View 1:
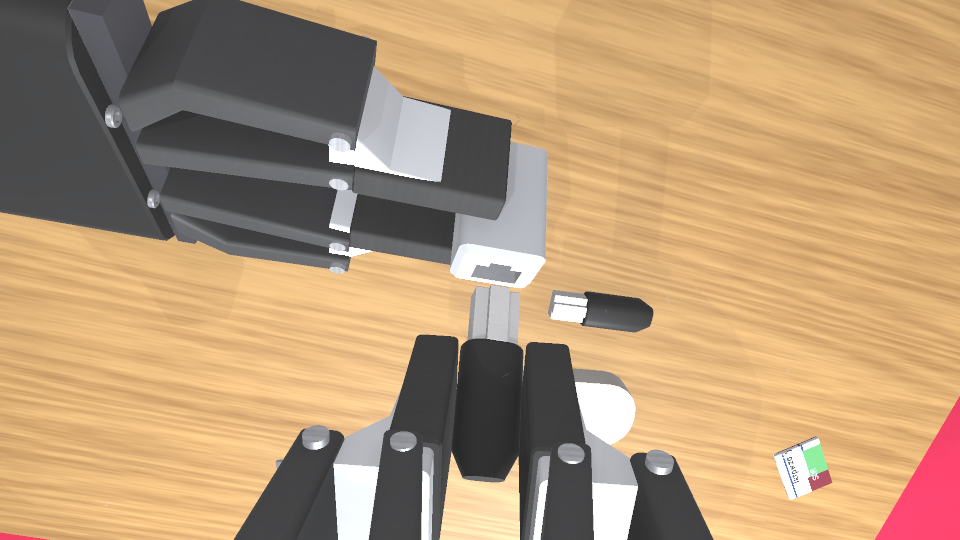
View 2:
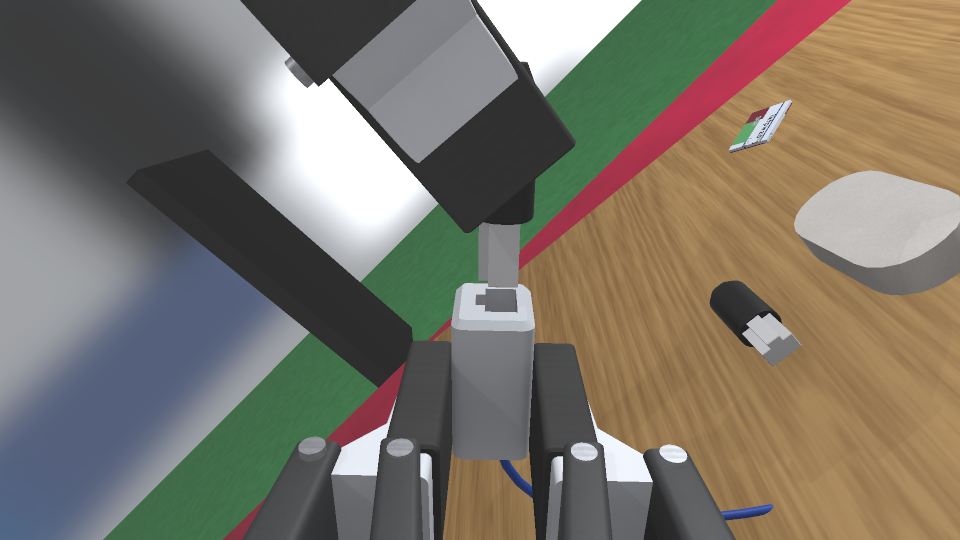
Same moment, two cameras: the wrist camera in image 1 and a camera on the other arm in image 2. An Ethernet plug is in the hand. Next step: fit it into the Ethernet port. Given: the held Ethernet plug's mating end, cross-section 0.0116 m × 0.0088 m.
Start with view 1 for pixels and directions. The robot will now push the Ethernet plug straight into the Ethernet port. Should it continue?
Yes. It's lined up and straight, so slide it straight in.
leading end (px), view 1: (495, 294)
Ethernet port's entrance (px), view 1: (496, 274)
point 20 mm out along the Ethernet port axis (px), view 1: (491, 345)
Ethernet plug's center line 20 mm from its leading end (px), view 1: (490, 367)
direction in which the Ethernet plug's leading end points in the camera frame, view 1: [0.07, -0.89, 0.46]
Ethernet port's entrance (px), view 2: (500, 299)
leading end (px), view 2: (502, 277)
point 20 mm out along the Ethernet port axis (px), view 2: (503, 217)
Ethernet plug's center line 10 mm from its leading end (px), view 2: (503, 236)
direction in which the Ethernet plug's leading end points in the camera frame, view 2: [-0.01, 0.92, 0.38]
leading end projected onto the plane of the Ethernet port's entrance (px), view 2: (501, 299)
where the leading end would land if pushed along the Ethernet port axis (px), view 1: (496, 275)
